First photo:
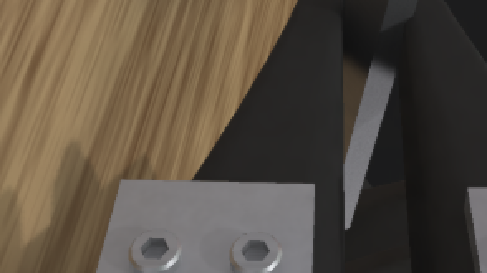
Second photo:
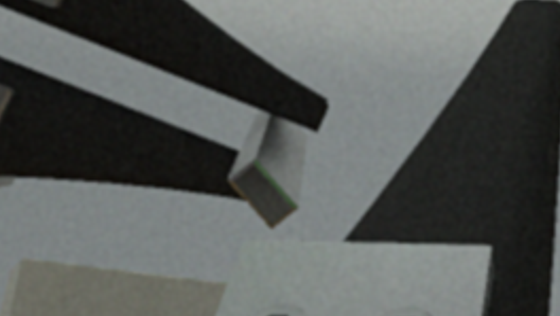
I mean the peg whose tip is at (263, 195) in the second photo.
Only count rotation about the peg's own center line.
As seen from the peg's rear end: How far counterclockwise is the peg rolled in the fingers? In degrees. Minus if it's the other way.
27
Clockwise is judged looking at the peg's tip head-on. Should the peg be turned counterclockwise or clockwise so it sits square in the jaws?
Counterclockwise
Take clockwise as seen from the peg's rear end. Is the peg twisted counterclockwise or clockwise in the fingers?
Counterclockwise
